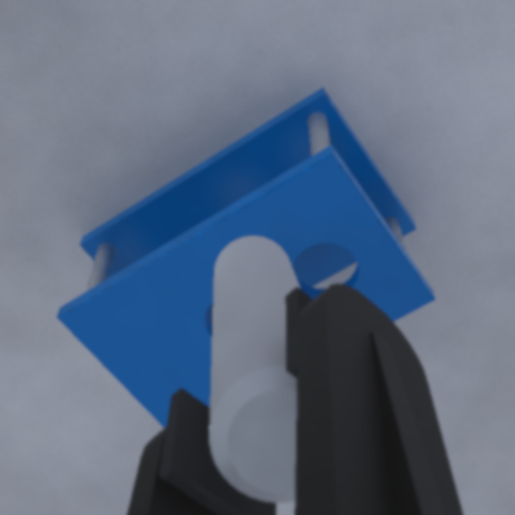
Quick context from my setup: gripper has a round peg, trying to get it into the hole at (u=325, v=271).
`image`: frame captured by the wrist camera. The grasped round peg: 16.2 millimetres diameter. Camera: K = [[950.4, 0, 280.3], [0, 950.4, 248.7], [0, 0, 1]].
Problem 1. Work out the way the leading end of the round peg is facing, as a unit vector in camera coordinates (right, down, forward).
[-0.06, -0.17, 0.98]

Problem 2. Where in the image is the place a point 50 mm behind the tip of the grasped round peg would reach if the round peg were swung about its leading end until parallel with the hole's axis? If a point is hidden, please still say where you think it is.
(249, 436)

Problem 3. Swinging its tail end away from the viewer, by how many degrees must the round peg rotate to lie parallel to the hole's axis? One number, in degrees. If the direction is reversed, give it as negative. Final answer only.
21

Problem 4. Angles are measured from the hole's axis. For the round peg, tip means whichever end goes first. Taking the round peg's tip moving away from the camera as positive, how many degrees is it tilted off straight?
21°

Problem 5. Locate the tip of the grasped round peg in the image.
(252, 272)

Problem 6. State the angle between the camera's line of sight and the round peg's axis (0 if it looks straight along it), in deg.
11°

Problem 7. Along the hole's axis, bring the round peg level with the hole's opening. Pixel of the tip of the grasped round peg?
(253, 207)

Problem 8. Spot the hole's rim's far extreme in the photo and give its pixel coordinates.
(325, 299)

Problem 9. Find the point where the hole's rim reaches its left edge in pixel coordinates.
(291, 273)

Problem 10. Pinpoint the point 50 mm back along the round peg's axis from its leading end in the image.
(263, 334)

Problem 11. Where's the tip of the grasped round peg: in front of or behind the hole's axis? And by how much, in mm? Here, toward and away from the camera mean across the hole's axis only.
in front, 18.7 mm

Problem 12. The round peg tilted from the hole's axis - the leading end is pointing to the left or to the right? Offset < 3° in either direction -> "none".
left
